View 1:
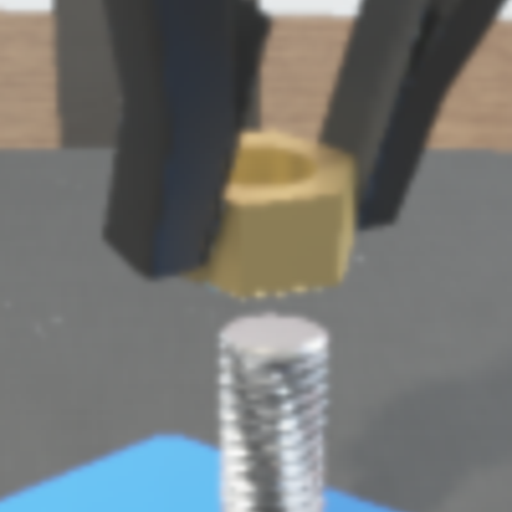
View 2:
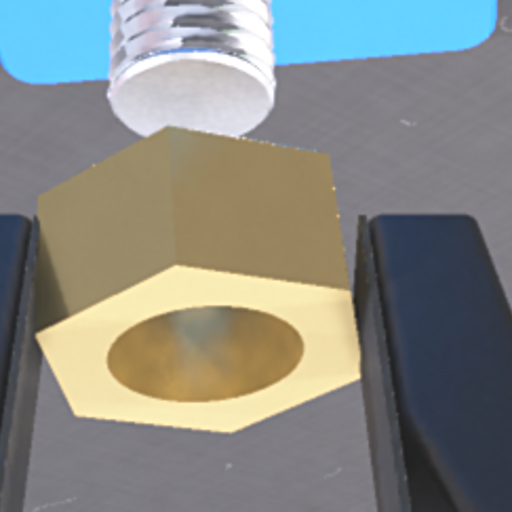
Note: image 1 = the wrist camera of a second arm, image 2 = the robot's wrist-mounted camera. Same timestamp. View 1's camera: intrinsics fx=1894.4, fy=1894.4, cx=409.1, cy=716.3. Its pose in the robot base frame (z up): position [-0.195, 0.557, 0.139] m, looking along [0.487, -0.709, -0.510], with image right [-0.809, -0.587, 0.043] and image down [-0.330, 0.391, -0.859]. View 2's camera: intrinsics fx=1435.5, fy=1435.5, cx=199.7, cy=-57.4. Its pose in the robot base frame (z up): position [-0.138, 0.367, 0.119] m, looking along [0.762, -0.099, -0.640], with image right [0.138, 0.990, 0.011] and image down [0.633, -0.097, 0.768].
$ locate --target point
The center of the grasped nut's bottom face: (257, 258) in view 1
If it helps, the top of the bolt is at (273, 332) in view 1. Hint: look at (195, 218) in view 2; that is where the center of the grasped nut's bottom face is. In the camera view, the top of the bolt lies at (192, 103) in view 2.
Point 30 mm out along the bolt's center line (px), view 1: (275, 122)
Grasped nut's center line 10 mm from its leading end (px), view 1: (258, 191)
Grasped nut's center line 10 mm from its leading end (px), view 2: (202, 317)
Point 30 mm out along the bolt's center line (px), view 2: (195, 419)
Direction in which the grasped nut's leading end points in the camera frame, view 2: [-0.07, -0.72, 0.69]
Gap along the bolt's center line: 10 mm
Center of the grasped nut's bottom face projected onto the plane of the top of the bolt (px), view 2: (194, 123)
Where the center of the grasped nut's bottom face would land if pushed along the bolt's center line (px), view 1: (257, 326)
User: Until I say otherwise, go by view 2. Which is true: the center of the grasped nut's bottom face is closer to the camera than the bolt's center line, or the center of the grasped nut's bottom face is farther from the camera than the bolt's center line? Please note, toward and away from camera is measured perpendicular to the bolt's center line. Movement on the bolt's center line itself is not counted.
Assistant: Farther
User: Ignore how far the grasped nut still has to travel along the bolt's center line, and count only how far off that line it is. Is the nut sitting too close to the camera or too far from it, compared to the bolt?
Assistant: Too far
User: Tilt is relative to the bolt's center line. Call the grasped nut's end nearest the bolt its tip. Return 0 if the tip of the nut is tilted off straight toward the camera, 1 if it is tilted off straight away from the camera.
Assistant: 1
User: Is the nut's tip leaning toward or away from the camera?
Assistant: It's leaning away from the camera.
